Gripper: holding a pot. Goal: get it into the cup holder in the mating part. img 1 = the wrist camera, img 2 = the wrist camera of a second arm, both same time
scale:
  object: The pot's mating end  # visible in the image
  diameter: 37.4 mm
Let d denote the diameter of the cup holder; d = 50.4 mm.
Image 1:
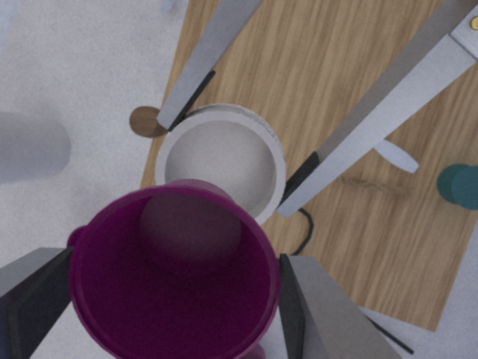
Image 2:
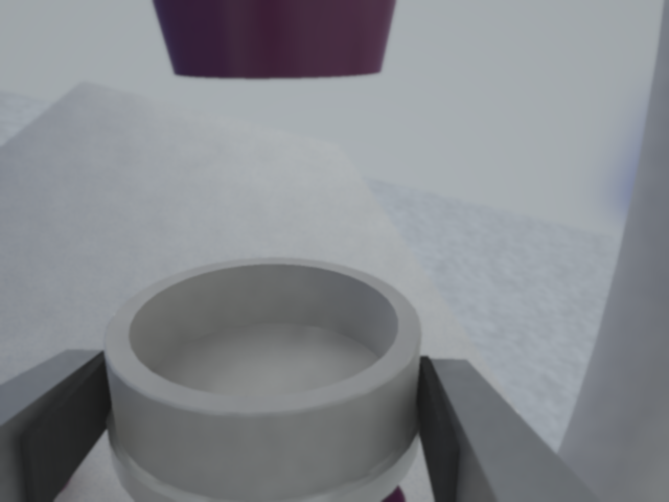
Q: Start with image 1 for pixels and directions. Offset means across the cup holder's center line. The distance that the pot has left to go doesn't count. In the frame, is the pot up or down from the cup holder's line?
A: It's down from the line in the frame.
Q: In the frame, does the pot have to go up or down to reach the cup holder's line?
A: It has to go up in the frame.
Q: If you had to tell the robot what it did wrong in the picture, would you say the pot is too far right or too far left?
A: I'd say it's too far left.
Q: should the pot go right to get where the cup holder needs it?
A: yes
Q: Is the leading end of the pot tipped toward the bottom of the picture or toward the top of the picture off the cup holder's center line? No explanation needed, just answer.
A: Up
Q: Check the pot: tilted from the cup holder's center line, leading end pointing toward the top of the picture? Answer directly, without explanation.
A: Yes
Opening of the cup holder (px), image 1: (220, 176)
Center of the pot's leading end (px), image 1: (190, 229)
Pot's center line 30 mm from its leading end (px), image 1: (179, 271)
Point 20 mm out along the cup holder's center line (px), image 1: (218, 188)
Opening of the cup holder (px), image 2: (266, 316)
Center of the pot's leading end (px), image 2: (279, 71)
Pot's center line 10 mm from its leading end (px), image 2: (276, 12)
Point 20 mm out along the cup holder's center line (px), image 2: (263, 217)
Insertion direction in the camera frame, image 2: [-0.02, 0.93, 0.38]
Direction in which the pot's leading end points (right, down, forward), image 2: [0.01, 0.94, 0.35]
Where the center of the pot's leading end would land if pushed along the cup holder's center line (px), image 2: (282, 288)
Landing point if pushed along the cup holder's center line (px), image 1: (200, 195)
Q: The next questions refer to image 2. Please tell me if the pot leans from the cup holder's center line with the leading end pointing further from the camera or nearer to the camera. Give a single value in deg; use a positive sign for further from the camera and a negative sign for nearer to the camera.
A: -2
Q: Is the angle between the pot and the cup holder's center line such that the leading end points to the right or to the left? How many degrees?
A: Right, 1°
